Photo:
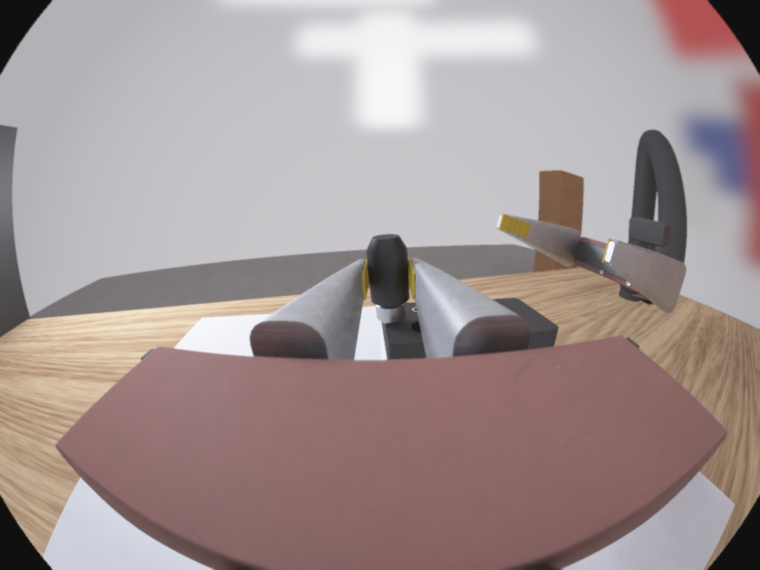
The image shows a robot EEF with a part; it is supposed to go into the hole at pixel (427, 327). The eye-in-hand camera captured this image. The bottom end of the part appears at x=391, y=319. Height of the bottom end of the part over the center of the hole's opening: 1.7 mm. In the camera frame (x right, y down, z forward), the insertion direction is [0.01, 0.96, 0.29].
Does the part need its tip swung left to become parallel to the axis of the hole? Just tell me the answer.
yes
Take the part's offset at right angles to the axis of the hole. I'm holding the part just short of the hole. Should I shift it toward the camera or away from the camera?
I should shift it toward the camera.
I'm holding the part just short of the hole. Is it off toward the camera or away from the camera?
It's off away from the camera.
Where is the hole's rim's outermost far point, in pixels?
x=426, y=320
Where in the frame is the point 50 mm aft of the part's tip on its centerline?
x=385, y=237
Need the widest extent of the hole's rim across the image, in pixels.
32 px
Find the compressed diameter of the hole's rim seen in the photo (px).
14 px
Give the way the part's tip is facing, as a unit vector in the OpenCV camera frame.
[0.08, 0.93, 0.35]
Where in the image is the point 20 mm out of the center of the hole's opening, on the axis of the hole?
x=428, y=294
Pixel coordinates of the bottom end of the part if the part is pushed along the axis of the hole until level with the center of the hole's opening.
x=391, y=322
